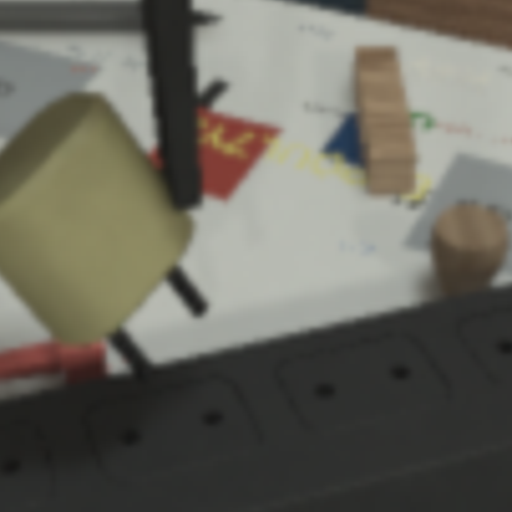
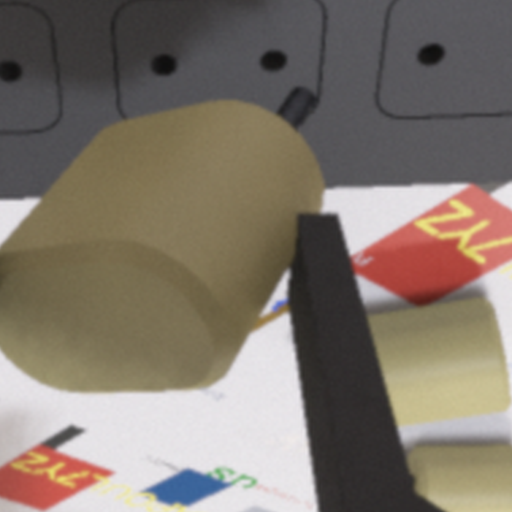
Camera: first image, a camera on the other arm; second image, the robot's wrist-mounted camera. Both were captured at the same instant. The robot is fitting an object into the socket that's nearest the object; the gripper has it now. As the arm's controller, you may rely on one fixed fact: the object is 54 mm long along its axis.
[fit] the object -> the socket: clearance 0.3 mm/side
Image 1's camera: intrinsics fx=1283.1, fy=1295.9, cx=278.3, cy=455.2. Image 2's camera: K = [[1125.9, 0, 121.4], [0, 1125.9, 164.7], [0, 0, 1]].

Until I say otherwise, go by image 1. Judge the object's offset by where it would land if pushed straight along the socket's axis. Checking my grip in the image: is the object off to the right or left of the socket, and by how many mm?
Right, 3.2 mm
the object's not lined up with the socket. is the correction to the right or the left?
to the left
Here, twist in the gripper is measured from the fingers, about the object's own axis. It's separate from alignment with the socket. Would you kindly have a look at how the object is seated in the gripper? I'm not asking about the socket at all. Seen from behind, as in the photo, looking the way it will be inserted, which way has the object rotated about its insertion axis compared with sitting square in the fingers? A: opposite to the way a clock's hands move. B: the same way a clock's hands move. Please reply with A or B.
A
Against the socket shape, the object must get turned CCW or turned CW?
CW
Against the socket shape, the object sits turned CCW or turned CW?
CCW
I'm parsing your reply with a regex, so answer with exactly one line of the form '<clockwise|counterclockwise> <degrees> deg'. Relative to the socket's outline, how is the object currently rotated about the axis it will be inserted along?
counterclockwise 28 deg
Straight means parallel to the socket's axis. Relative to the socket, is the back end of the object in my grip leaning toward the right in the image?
No
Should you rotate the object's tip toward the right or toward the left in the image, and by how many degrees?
Toward the left, 27°
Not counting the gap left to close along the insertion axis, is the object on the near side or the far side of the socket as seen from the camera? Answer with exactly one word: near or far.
far
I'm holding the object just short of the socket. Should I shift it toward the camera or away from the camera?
I should shift it toward the camera.
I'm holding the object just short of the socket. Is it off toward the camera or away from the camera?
It's off away from the camera.
